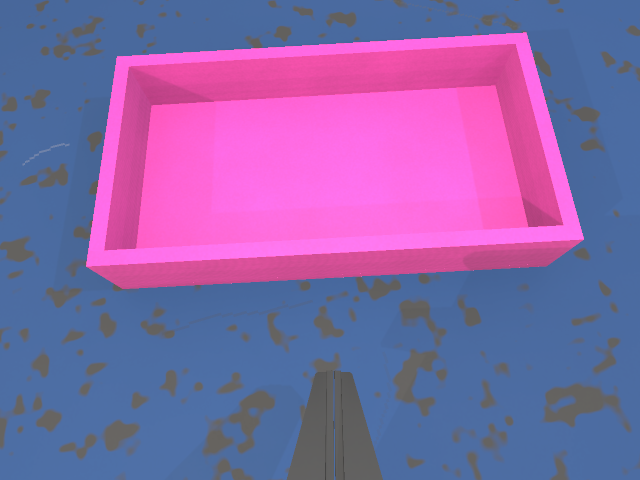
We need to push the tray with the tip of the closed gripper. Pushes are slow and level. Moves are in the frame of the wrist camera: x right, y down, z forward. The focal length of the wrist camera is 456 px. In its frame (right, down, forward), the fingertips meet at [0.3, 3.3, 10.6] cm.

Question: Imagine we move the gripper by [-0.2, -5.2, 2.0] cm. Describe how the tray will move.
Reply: It slides along with almost no turn.

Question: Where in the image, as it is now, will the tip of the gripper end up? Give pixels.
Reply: [323, 171]
